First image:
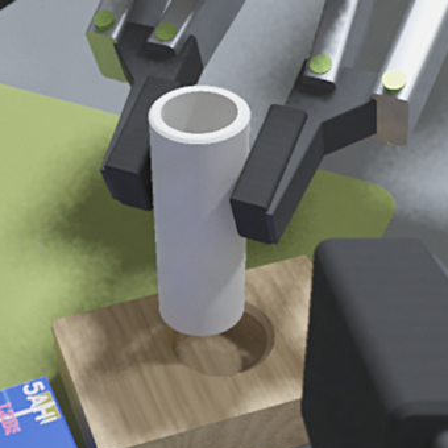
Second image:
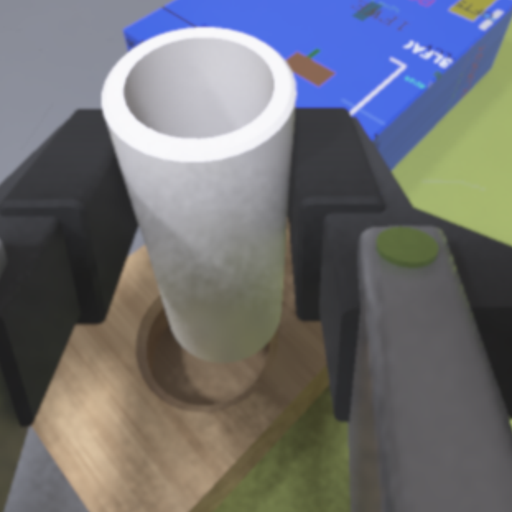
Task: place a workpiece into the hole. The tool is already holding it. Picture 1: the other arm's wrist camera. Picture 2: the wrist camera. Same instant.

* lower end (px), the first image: [201, 305]
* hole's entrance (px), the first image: [219, 335]
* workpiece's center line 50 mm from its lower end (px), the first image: [199, 122]
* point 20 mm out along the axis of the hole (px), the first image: [219, 273]
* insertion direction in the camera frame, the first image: [0.05, 0.68, 0.73]
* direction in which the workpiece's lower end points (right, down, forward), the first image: [0.05, 0.69, 0.72]
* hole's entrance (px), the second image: [207, 337]
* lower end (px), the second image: [225, 307]
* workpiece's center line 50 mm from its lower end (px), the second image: [201, 100]
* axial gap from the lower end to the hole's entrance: 0.0097 m
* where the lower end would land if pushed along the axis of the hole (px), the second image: [228, 329]
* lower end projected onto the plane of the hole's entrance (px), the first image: [201, 334]
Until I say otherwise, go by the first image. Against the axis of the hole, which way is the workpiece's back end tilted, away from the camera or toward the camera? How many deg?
away, 1°
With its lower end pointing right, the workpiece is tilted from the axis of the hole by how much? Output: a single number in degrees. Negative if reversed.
0
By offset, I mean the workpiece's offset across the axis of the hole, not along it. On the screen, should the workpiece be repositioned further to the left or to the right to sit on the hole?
It should be repositioned further to the right.
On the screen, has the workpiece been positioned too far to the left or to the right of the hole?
It has been positioned too far to the left.
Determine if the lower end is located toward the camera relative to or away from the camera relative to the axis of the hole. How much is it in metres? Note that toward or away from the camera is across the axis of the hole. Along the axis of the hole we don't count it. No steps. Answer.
away, 0.0001 m
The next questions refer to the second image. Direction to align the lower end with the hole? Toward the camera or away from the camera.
toward
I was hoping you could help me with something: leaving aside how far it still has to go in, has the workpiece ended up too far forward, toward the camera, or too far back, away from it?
back
